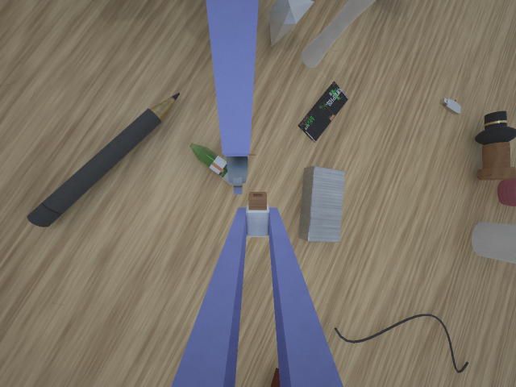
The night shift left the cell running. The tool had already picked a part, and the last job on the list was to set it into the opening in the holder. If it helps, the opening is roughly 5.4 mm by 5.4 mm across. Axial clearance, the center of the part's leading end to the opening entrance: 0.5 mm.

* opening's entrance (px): (257, 194)
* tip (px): (238, 193)
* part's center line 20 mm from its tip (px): (237, 158)
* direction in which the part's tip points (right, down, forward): [0.00, 0.98, 0.18]
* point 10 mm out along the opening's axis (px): (257, 177)
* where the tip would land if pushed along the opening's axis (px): (238, 194)
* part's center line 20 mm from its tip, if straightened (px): (236, 158)
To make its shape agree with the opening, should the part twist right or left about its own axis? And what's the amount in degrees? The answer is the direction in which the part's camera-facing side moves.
Hard to tell from this view: probably between 44.0° left and 12.0° right. A closer look or another angle would help.
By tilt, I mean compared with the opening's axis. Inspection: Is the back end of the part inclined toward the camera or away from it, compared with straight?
The back end is inclined 7.7° away from the camera.
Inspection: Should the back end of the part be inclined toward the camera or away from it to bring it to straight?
The back end should be inclined 7.7° toward the camera.
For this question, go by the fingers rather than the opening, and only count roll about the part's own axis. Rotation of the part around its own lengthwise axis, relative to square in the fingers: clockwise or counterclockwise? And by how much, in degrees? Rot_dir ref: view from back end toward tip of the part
Unclear from this view: probably between 16.0° clockwise and 40.0° counterclockwise. I'd look again from closer, or from another side.
